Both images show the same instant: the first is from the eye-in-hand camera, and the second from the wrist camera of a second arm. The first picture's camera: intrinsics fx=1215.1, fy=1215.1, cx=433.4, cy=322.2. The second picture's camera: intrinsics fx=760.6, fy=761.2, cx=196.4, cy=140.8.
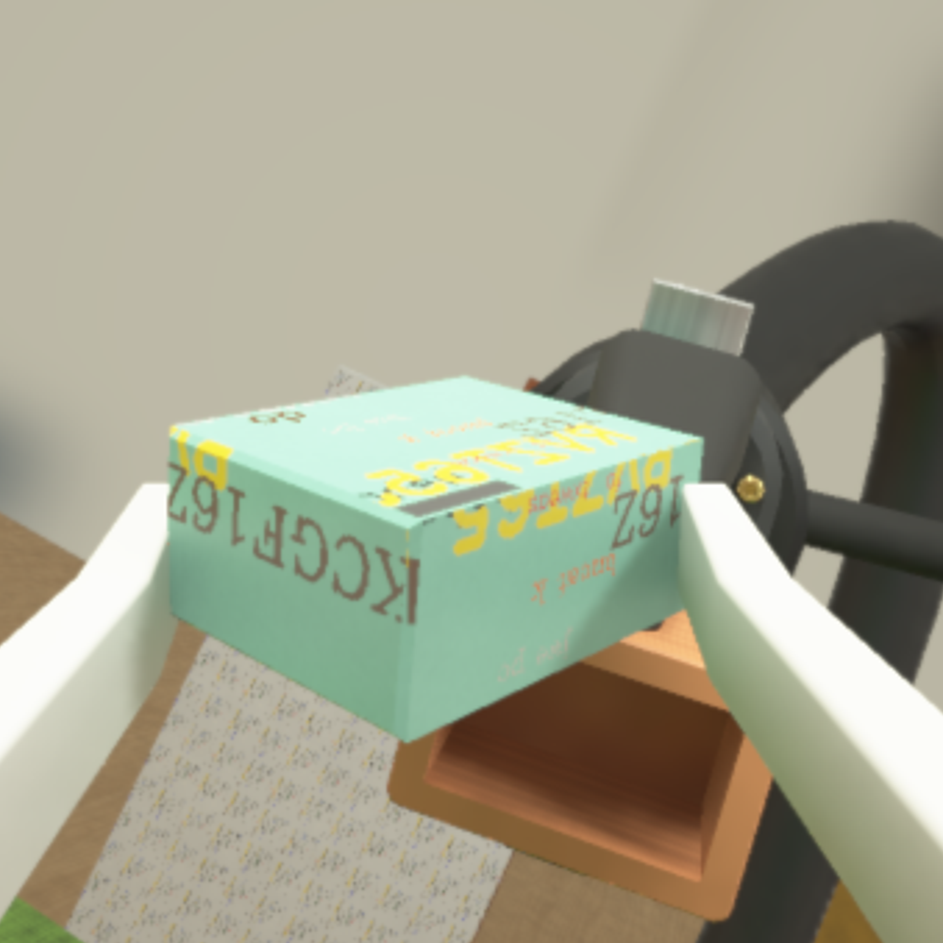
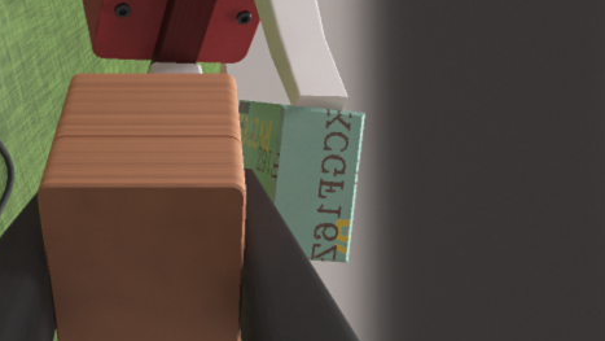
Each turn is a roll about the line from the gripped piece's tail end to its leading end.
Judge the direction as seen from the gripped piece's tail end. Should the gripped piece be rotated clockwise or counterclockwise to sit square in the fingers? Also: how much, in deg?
counterclockwise, 6°
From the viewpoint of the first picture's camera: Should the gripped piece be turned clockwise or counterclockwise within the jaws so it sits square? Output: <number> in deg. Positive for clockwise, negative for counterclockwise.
-6
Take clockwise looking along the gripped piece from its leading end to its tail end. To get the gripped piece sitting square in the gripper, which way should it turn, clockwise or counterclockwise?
clockwise
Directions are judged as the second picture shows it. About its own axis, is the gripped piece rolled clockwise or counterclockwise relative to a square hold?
counterclockwise
